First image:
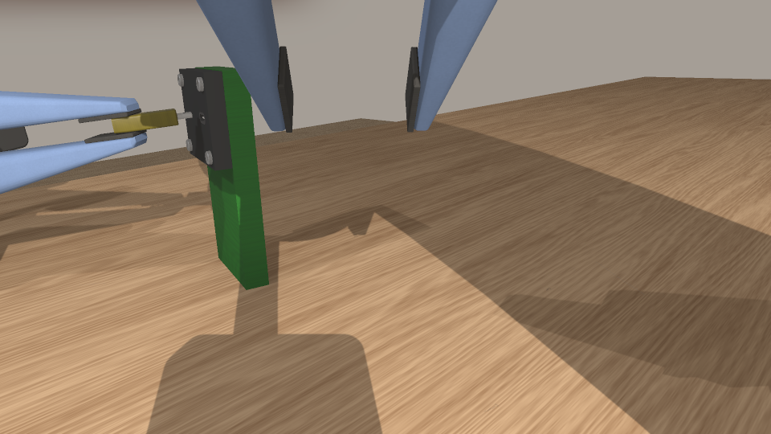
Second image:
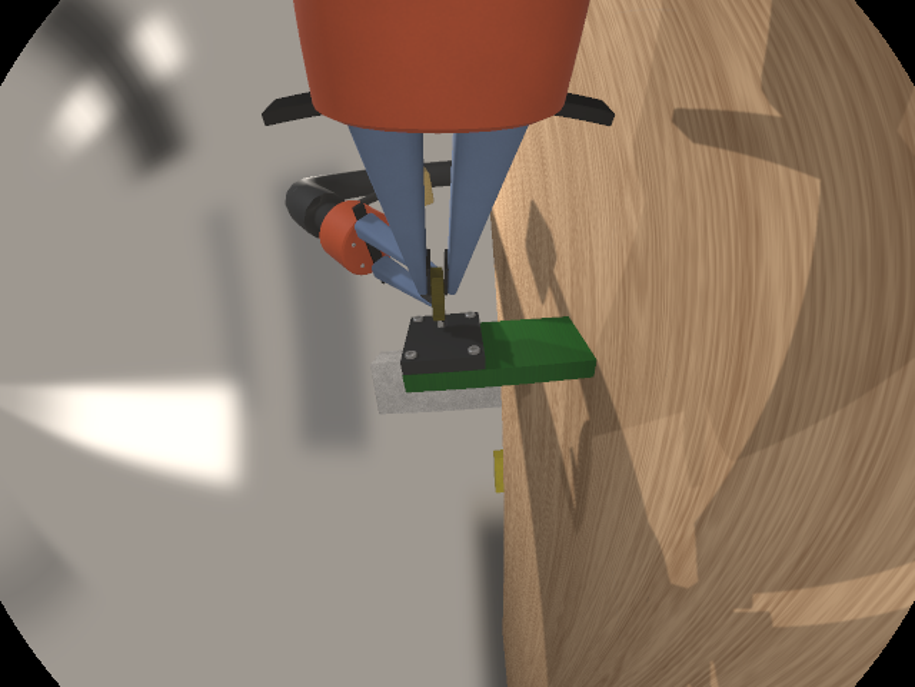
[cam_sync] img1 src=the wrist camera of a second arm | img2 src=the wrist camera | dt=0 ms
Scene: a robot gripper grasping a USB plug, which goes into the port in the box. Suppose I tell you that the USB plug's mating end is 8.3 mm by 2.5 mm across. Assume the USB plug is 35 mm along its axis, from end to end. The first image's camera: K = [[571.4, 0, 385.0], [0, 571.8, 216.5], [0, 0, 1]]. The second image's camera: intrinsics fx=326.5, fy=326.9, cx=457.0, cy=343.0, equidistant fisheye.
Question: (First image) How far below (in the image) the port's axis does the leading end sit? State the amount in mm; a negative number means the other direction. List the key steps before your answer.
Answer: Leading end at (191, 114), port at (202, 118)
Gap along the axis ≈ 3.4 mm
Pushed straight in, it lands at (198, 113)
Its miss has a component of 4.5 px toward the top of the picture
Scale that way ≈ 2.11 px/mm
Offset = 4.5 / 2.11 = 2.1 mm
Answer: -2.1
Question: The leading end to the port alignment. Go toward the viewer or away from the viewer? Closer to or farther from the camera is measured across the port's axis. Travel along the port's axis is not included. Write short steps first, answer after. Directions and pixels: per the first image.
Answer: The first image: leading end at (191, 114), port at (202, 118)
The second image: leading end at (439, 323), port at (442, 323)
Let g be the gap along the axis, d the offset away from the first image's camera, and s the offset downward in the first image
s ≈ -2.1 mm
In the first image it looks 4.6 mm out along the axis: 0.98 g + 0.21 d = 4.6
In the second image it looks 0.1 mm out along the axis: 0.89 g - 0.46 d + 0.02 s = 0.1
Solving: g = 3.4 mm, d = 6.2 mm
Answer: toward
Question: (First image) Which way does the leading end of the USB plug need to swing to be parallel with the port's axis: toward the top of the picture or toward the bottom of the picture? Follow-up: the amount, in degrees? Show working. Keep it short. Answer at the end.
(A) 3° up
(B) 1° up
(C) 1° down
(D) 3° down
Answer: Leading end at (191, 114)
30 mm back along its center line: (125, 123)
If it were straight, that would be at (125, 120)
The difference has a component of 3.2 px toward the bottom of the picture
At about 2.2 px/mm, that's 3.2 / 2.2 = 1.5 mm
Its rear end leans asin(1.5 / 30) = 3° that way, so its leading end points toward the top of the picture
Answer: D
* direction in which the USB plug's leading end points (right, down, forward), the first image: [0.92, -0.20, 0.33]
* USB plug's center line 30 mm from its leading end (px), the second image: (437, 280)
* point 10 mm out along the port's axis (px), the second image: (441, 309)
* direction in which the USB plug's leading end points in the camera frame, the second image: [0.01, 0.77, 0.63]
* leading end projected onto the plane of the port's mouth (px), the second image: (440, 328)
